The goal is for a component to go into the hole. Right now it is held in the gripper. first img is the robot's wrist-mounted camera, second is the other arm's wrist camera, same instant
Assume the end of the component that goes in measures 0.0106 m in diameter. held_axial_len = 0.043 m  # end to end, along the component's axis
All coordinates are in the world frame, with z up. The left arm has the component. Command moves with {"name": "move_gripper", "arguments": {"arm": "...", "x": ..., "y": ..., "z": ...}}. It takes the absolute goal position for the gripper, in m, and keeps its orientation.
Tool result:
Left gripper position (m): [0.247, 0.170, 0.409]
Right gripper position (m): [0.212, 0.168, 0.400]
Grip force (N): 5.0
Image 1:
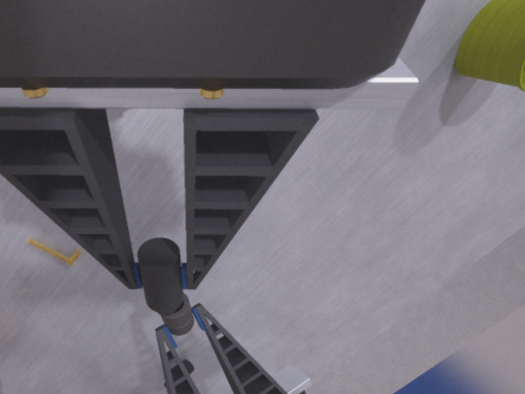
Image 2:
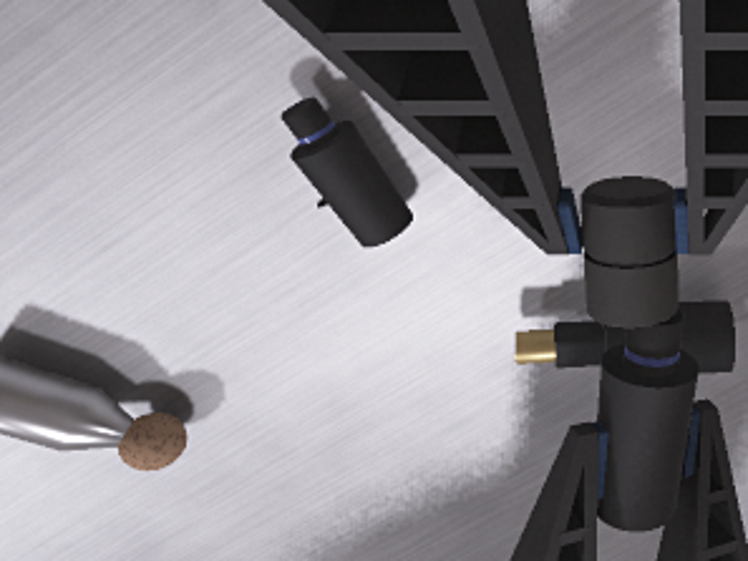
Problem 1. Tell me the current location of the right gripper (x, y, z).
[0.212, 0.168, 0.400]

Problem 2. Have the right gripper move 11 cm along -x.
{"name": "move_gripper", "arguments": {"arm": "right", "x": 0.102, "y": 0.168, "z": 0.400}}
